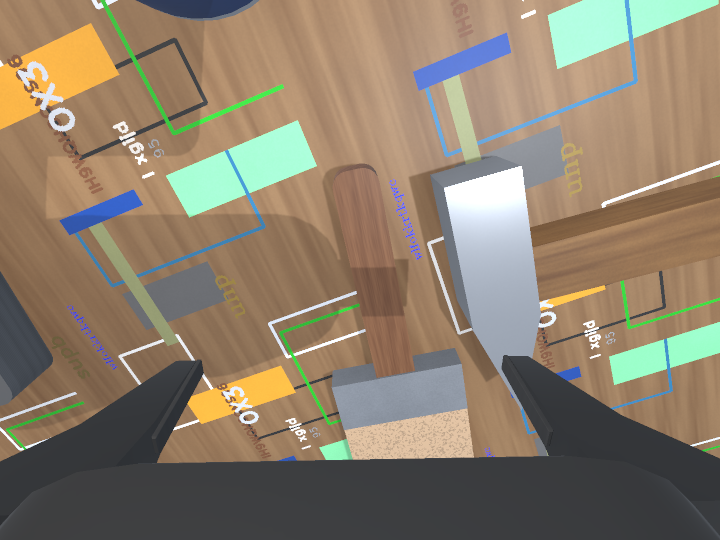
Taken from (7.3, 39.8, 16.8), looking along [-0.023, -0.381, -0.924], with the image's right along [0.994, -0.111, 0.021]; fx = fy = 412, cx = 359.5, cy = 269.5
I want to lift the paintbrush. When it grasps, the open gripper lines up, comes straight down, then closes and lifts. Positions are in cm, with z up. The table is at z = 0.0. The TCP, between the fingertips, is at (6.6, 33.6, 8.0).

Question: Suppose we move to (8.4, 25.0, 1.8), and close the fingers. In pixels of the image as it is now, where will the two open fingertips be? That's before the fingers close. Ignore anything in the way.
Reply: (330, 434) and (490, 431)

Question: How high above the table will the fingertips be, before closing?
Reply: 1.8 cm

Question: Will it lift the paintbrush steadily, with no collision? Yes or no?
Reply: No
